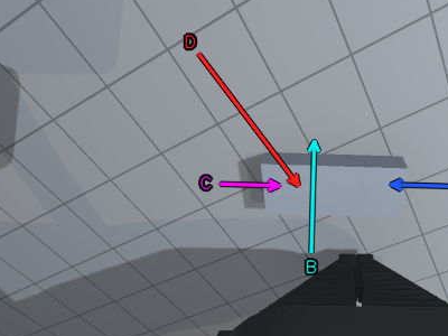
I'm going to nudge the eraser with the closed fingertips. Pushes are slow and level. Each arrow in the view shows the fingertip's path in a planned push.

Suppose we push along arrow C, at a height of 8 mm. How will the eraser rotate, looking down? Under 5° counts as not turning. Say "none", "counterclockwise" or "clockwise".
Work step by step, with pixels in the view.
The push goes from (220, 184) to (278, 185).
In the view, it goes mostly right.
The center of mass is at (334, 185).
The push's line passes through the center of mass.
Pushing right, through the center of mass, slides it with almost no turn.
Answer: none
